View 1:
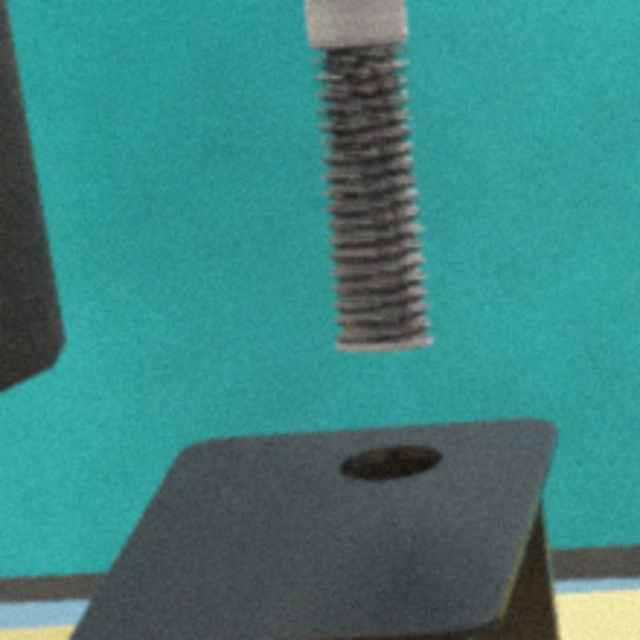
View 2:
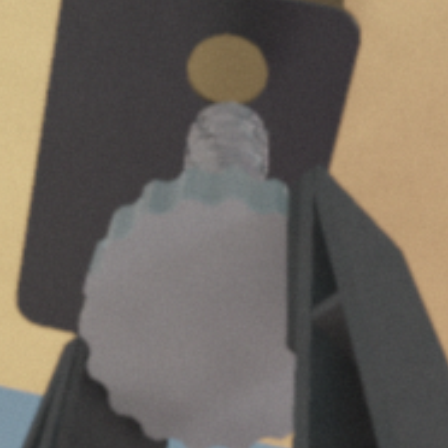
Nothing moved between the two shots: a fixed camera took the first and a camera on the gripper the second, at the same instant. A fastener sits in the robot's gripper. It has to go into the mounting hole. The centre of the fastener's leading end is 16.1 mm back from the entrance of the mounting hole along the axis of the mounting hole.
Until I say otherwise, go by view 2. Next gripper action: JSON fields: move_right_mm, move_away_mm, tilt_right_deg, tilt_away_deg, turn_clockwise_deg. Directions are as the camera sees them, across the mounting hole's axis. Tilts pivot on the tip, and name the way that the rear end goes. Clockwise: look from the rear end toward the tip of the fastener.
{"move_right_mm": -1.9, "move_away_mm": -3.6, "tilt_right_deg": -1, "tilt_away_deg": 11, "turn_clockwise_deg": 0}
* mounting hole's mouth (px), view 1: (390, 463)
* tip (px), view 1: (384, 346)
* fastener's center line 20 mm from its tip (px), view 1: (370, 180)
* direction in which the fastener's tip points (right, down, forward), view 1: [0.05, 0.97, 0.25]
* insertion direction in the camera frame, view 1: [0.07, 0.90, 0.43]
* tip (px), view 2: (227, 138)
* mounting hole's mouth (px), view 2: (227, 72)
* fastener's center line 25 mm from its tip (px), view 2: (224, 188)
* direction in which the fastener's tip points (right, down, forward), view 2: [0.08, -0.21, 0.97]
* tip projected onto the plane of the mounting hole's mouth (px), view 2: (235, 94)
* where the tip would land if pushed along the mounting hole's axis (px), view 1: (402, 471)
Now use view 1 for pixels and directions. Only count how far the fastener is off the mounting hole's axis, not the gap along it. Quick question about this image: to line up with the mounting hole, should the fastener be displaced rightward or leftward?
It should be displaced leftward.
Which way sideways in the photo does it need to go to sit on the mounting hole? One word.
left
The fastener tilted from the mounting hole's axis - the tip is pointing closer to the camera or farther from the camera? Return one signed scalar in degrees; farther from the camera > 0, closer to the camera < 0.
-11
